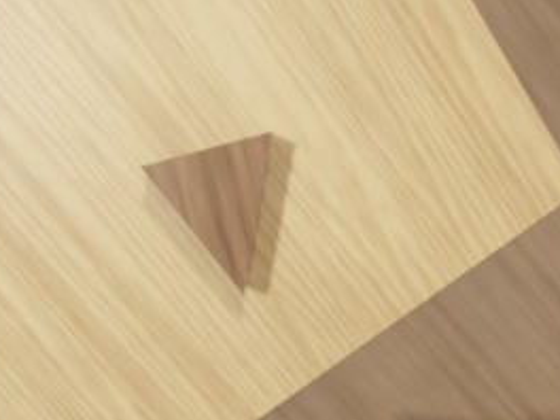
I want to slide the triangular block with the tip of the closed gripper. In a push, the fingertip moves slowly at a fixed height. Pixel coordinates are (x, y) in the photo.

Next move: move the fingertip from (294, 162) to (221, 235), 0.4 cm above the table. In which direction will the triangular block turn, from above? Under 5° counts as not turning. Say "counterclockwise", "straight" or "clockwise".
clockwise
